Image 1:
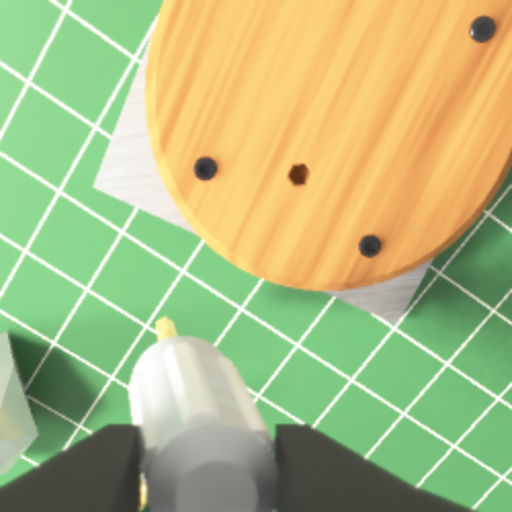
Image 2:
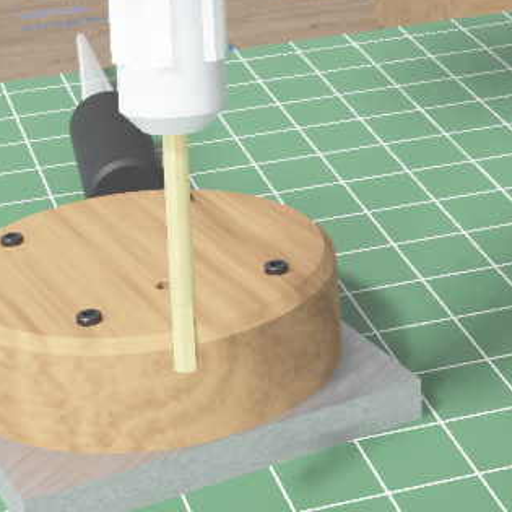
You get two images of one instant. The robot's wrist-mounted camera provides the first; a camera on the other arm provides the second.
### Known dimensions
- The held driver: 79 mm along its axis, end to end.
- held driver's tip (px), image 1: (164, 325)
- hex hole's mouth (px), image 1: (300, 175)
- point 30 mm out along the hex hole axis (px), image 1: (318, 206)
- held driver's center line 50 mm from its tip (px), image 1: (190, 413)
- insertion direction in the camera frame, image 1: [0.00, -0.44, 0.90]
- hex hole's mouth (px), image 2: (167, 284)
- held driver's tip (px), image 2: (186, 369)
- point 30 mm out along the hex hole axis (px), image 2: (150, 103)
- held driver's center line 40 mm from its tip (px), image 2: (172, 86)
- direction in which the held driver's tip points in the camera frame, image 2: [0.05, 1.00, 0.07]
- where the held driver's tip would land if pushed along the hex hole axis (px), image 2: (188, 383)
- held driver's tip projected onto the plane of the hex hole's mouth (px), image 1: (164, 322)
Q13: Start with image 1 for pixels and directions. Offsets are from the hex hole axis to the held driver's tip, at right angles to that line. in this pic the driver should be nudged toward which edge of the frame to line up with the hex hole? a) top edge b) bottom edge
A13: a
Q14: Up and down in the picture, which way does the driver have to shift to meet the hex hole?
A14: Up
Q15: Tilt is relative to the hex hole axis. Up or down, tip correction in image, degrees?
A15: Up 3°
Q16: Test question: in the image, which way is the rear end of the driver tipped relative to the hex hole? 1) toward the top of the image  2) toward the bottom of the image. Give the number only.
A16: 1
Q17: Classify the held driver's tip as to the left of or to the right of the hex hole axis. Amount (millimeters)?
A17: left, 23.8 mm
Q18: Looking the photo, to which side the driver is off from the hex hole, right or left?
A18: Left
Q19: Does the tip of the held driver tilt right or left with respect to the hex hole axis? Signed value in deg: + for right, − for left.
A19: -6
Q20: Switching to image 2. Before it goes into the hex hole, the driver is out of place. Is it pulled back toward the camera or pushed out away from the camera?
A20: Pulled back
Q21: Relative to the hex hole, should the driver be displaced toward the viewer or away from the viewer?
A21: Away from the viewer
